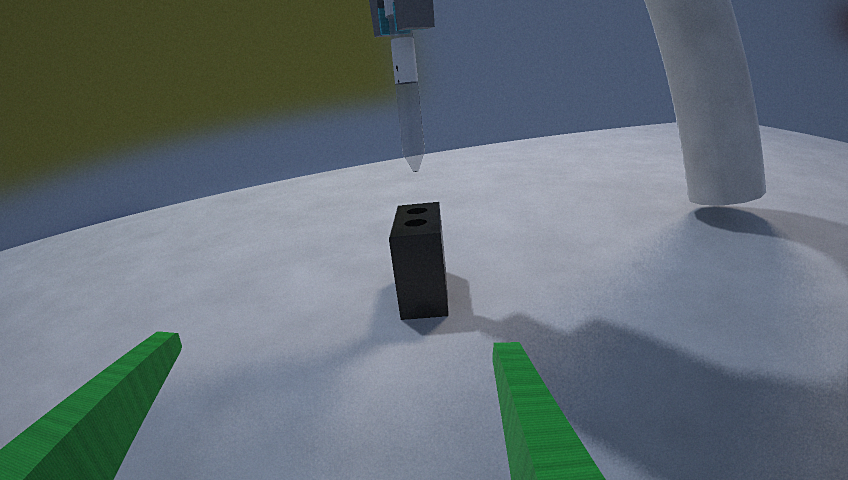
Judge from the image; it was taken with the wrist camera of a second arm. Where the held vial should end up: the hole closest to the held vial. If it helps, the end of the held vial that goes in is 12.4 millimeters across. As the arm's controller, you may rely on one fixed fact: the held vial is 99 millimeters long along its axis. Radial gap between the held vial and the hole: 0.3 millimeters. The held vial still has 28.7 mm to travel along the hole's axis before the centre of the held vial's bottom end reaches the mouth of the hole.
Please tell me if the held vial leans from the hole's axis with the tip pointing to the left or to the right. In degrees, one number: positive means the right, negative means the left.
-1
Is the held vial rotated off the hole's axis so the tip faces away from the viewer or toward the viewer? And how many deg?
toward, 5°
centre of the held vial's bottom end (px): (415, 171)
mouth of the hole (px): (415, 222)
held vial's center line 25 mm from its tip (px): (411, 126)
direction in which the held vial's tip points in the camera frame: [0.10, 0.96, 0.27]
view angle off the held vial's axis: 83°
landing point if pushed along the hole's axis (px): (421, 220)
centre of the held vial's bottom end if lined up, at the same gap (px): (409, 173)
